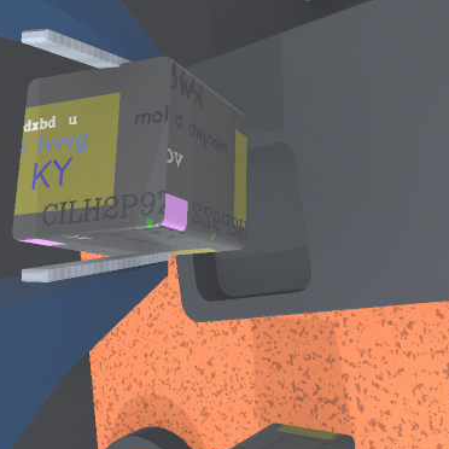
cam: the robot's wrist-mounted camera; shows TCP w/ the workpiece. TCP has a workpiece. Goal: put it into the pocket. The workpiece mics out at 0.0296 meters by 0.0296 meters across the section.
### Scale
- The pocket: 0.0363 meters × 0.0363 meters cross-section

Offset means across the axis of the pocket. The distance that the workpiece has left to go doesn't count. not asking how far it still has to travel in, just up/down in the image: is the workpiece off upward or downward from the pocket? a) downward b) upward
b
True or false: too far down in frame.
False
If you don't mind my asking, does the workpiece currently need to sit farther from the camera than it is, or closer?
farther
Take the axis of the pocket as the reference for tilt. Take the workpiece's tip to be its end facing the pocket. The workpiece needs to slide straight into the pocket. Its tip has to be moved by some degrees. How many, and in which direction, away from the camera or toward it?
12 degrees, toward the camera.
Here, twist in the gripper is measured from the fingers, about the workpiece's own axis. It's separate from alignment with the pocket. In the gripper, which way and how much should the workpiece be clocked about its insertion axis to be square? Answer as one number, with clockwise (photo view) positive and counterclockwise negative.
6°
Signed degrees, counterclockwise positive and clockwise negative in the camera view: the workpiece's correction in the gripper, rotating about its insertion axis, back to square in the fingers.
-6°
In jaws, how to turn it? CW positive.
+6°
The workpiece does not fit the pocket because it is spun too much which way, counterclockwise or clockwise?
clockwise
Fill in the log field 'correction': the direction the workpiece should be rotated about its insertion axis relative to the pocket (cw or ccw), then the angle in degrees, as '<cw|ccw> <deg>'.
ccw 2
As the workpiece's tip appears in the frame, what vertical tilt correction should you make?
Tip tilted up
